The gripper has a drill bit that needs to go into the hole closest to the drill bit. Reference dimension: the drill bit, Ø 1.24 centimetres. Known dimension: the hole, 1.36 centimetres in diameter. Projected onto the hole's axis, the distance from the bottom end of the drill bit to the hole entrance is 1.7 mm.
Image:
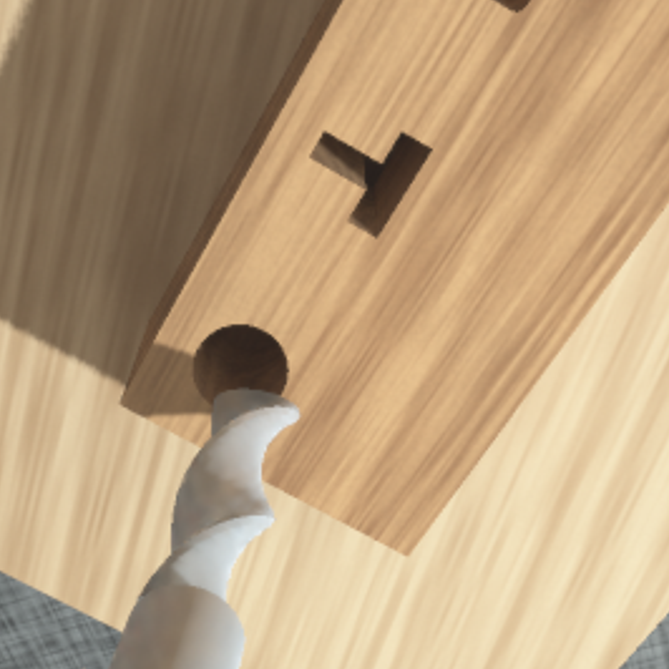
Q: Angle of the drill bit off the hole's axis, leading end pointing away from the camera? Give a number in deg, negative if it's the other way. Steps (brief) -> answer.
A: If it were straight, the drill bit would be seen about 23° from end-on
It's seen about 25° from end-on
Its rear end leans 25 - 23 = 2° farther from the camera, so its leading end points closer to the camera
=> -2
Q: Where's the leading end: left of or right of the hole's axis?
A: Right
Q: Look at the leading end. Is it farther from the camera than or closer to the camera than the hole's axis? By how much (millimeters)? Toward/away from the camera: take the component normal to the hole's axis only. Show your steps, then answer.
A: Leading end at (256, 408), hole at (240, 370)
Gap along the axis ≈ 1.7 mm
Pushed straight in, it lands at (257, 403)
Its miss has a component of 30.2 px farther from the camera
Scale that way ≈ 6.6 px/mm
Offset = 30.2 / 6.6 = 4.6 mm
=> 4.6 mm farther
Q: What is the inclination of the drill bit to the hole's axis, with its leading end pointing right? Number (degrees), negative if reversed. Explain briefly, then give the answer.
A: Leading end at (256, 408)
50 mm back along its center line: (199, 590)
If it were straight, that would be at (232, 590)
The difference has a component of 32.4 px left
At about 9.16 px/mm, that's 32.4 / 9.16 = 3.5 mm
Its rear end leans asin(3.5 / 50) = 4° that way, so its leading end points right
=> +4
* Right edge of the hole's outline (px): (288, 377)
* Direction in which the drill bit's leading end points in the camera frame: [0.18, -0.50, 0.85]
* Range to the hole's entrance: 19.1 cm
